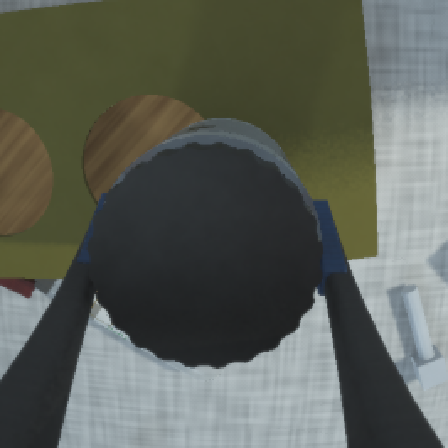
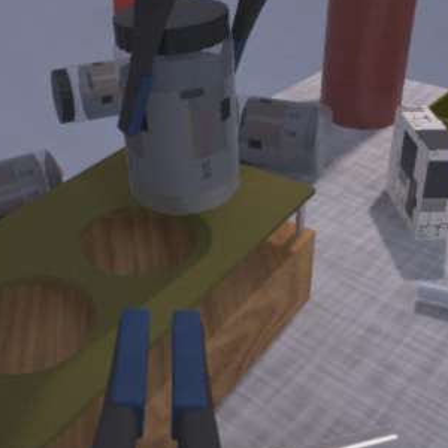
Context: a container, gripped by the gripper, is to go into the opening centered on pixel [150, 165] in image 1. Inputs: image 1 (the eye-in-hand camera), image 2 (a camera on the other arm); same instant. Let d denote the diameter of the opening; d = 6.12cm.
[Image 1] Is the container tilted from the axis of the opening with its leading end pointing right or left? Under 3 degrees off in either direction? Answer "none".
none

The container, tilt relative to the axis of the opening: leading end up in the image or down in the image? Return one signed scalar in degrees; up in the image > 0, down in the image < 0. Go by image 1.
-3

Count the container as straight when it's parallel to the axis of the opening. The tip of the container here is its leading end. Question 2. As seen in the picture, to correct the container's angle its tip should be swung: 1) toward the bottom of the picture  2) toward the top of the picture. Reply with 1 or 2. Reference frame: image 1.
2

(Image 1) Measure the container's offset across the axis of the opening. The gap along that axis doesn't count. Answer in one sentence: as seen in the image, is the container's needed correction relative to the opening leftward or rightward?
Its needed correction is leftward.

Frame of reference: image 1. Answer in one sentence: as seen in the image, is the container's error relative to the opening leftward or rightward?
Its error is rightward.

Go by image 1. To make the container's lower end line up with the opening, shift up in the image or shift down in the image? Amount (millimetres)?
5.6 mm up

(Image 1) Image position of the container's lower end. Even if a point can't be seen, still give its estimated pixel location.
(221, 189)

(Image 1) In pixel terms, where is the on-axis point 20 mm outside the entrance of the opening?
(143, 175)

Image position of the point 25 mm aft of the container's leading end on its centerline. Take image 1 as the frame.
(218, 202)

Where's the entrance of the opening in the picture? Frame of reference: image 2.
(137, 237)

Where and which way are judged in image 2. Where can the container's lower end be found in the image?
(184, 187)

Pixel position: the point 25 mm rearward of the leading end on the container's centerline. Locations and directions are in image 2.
(181, 145)

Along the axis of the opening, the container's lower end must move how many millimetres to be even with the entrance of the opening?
18.2 mm

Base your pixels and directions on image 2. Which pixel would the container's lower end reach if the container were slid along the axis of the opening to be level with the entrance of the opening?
(185, 216)

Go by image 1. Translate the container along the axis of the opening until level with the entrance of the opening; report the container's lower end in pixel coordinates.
(222, 179)

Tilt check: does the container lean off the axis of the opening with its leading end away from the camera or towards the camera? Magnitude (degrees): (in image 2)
1 degree towards
